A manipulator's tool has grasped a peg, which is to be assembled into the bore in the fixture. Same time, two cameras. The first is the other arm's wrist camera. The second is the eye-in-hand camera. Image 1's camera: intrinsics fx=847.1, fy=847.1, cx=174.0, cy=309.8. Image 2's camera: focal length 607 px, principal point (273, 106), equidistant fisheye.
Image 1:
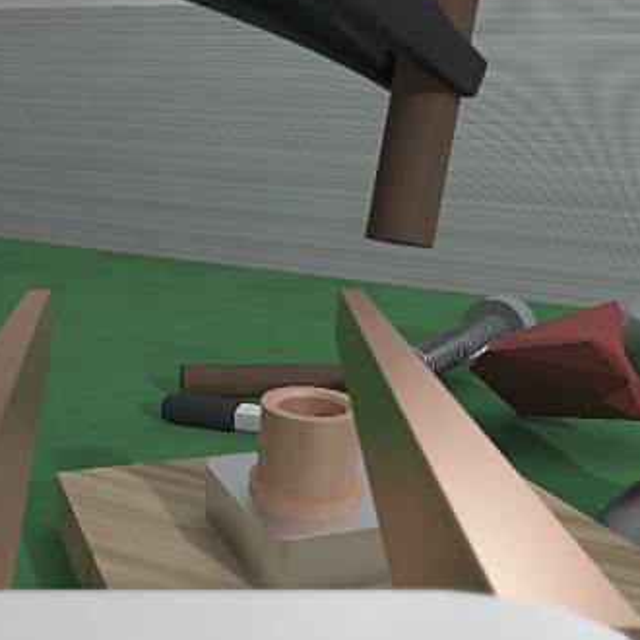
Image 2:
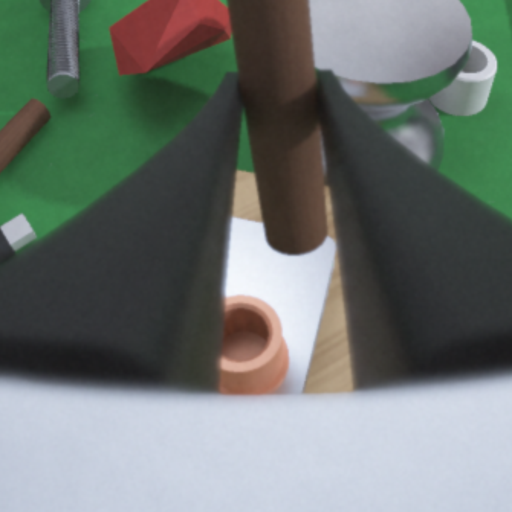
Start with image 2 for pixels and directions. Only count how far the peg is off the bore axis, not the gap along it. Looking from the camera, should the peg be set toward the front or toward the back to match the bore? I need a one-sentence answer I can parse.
It should be set toward the front.
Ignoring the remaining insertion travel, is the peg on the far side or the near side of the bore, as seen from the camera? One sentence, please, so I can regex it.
It is on the far side.
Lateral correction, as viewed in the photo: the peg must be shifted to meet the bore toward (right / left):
Left
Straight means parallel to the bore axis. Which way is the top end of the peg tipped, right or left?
It's tipped left.
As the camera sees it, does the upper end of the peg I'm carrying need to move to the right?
Yes
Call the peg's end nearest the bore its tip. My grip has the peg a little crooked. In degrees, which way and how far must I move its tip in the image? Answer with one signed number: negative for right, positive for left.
3.9°
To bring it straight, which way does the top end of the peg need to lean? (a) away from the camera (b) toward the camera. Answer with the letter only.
b
